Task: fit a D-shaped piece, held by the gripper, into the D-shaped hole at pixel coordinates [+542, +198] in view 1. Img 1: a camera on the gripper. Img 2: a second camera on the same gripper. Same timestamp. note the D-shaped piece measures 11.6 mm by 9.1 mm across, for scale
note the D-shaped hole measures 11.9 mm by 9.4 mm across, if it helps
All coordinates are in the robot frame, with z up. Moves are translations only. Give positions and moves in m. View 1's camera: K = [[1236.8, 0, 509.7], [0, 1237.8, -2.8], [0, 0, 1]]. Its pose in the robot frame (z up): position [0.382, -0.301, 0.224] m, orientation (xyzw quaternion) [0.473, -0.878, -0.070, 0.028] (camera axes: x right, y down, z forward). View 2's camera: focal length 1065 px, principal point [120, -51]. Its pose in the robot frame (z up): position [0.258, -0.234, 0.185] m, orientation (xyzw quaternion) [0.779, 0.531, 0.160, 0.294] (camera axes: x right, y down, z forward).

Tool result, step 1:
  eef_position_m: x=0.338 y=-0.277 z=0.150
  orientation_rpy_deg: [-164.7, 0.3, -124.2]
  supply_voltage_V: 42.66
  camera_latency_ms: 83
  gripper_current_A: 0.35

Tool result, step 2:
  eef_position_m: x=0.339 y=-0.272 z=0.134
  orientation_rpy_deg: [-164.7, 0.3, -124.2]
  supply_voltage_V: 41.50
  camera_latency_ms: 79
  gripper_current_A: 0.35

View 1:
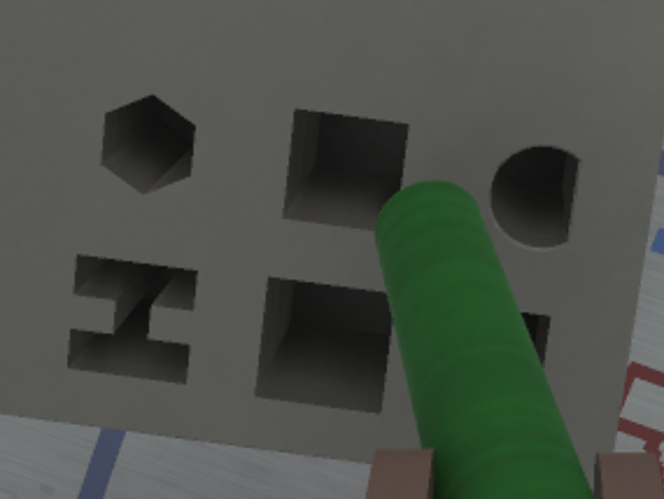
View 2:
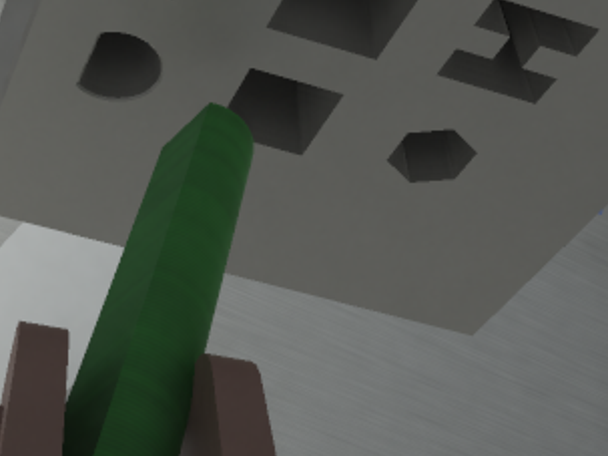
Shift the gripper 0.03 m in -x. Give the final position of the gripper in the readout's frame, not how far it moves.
x=0.309 y=-0.272 z=0.134
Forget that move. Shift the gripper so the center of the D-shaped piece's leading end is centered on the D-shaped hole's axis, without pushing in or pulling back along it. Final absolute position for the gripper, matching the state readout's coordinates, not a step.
x=0.333 y=-0.282 z=0.134
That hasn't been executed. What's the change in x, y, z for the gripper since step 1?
x=0.001 y=0.005 z=-0.016
